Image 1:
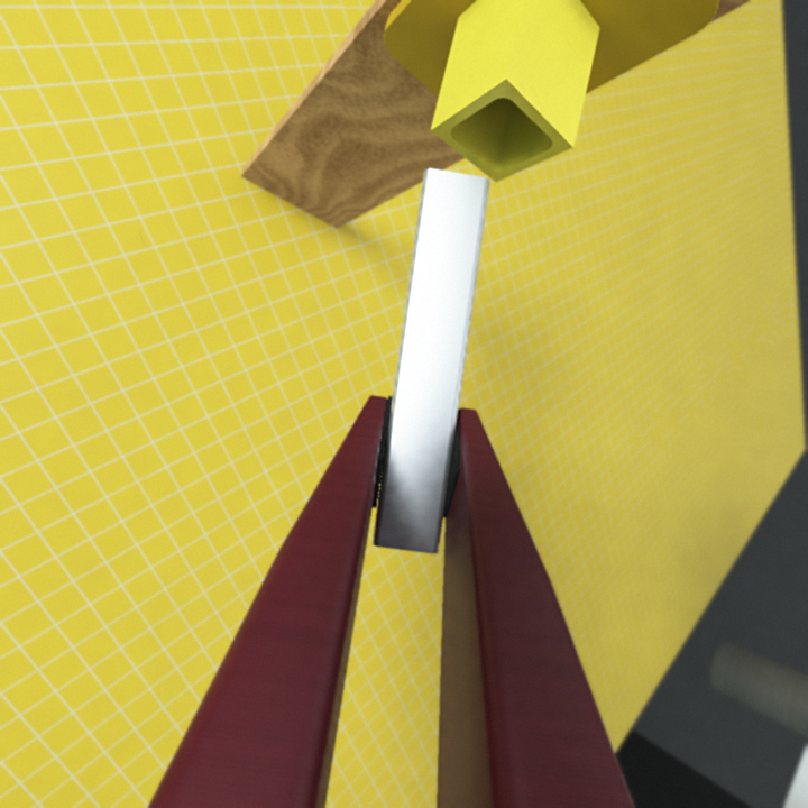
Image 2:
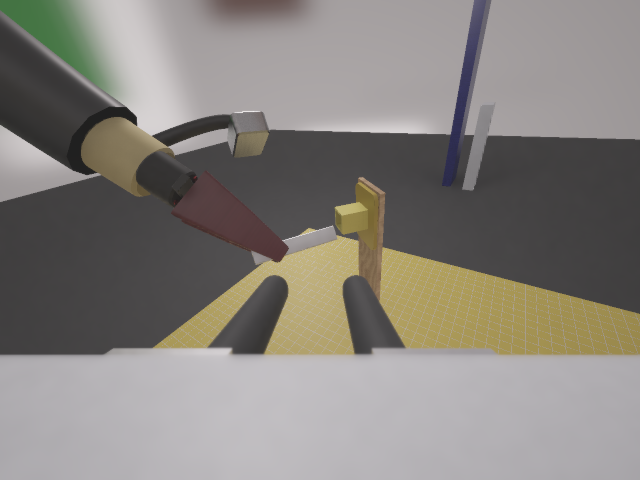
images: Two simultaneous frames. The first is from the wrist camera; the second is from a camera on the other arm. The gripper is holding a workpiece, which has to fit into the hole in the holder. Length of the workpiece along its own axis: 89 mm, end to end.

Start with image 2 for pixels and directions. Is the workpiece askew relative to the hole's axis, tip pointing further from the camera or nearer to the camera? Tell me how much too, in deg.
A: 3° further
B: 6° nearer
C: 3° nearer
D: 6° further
D

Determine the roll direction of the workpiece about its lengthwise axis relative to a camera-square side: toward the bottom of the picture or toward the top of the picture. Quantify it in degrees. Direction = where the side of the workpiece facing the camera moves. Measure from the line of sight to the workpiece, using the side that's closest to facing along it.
Can't tell exactly from this view: probably between 6° up and 27° down. A closer look or another angle would help.

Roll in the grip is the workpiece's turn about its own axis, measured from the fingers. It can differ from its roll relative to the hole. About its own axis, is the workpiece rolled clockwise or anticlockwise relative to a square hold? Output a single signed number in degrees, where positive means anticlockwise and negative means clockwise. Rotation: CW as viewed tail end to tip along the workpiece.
-1

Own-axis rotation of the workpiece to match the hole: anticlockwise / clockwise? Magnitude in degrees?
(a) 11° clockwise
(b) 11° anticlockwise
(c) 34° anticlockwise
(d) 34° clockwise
d

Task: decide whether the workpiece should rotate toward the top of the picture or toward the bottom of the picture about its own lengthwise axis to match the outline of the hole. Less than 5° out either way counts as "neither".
Down

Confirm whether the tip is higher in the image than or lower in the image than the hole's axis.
Lower

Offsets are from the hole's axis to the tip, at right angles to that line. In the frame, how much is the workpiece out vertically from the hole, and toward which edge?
12.2 mm, toward the bottom edge

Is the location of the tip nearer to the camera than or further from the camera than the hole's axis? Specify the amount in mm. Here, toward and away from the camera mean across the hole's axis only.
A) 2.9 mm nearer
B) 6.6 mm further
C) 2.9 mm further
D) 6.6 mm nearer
B
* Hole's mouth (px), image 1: (500, 138)
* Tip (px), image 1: (453, 189)
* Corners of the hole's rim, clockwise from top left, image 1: (445, 132), (504, 93), (557, 145), (496, 174)
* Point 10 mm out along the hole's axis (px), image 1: (490, 179)
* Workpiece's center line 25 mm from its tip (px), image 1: (439, 288)
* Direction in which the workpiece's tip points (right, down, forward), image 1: [0.14, -0.99, 0.00]
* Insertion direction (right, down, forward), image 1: [0.23, -0.97, 0.08]
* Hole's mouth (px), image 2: (338, 220)
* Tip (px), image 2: (333, 233)
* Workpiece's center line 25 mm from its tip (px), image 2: (312, 239)
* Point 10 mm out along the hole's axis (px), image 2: (329, 222)
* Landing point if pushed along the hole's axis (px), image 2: (339, 231)
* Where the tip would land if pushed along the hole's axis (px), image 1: (459, 162)

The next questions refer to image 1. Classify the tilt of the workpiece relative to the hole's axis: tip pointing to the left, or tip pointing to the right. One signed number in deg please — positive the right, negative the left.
-5

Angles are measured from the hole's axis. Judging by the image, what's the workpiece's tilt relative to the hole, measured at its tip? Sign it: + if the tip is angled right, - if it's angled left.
-5°

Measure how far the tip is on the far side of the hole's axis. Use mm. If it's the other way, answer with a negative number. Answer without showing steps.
11.3

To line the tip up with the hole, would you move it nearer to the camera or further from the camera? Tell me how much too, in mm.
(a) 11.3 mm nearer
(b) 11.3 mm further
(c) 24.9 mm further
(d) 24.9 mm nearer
a

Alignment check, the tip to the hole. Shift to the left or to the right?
Right

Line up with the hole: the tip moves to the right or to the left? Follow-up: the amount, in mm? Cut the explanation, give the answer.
8.1 mm right
